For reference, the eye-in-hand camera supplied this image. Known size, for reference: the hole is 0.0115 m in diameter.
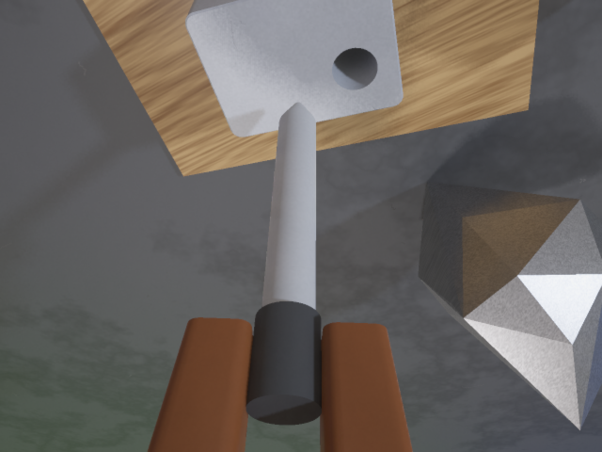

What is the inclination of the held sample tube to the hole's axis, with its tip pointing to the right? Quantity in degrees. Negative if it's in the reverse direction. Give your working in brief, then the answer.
Tip at (298, 105)
50 mm back along its center line: (290, 265)
If it were straight, that would be at (290, 265)
The difference has a component of 0.0 px to the left
At about 5.73 px/mm, that's 0.0 / 5.73 = 0.0 mm
Its back end leans asin(0.0 / 50) = 0° that way
Answer: 0
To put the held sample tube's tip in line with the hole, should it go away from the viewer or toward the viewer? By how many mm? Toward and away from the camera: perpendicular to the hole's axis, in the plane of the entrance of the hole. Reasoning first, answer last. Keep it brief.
Tip at (298, 105), hole at (354, 69)
Gap along the axis ≈ 9.5 mm
Pushed straight in, it lands at (299, 85)
Its miss has a component of 13.4 px away from the viewer
Scale that way ≈ 3.56 px/mm
Offset = 13.4 / 3.56 = 3.8 mm
Answer: 3.8 mm toward
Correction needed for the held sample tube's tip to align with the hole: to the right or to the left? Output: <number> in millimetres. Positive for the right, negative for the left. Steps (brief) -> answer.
Tip at (298, 105), hole at (354, 69)
Gap along the axis ≈ 9.5 mm
Pushed straight in, it lands at (299, 85)
Its miss has a component of 55.9 px to the left
Scale that way ≈ 3.91 px/mm
Offset = 55.9 / 3.91 = 14.3 mm
Answer: 14.3
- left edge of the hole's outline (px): (332, 70)
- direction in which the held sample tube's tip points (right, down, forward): [0.02, -0.73, 0.69]
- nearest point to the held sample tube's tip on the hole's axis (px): (357, 89)
